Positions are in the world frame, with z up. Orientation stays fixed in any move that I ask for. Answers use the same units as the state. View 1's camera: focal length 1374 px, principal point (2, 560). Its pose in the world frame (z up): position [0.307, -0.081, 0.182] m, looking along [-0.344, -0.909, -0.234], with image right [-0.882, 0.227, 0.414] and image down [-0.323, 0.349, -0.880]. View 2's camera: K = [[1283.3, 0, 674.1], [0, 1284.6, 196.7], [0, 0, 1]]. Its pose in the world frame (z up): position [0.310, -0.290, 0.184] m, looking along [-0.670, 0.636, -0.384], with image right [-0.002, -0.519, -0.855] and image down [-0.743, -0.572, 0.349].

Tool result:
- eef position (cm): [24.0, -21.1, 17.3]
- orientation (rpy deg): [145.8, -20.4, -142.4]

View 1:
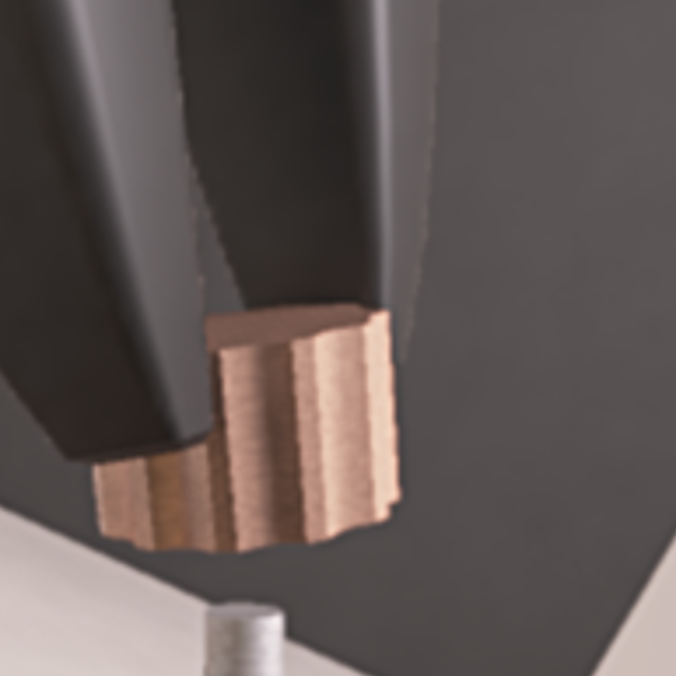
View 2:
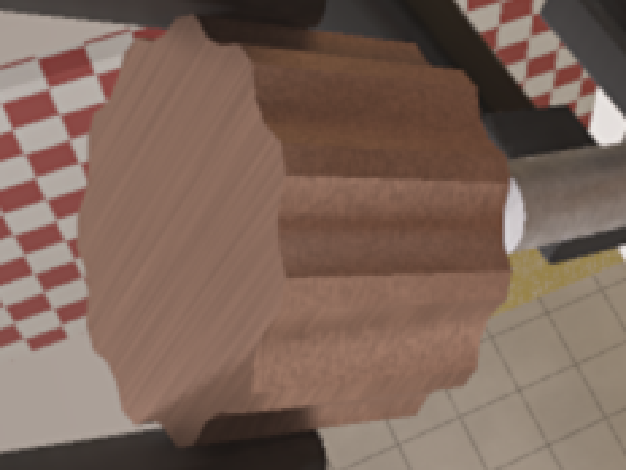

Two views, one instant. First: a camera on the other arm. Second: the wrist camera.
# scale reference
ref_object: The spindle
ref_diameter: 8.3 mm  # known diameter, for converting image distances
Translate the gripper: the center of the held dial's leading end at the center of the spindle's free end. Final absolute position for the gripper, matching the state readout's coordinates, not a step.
[23.6, -20.9, 16.3]
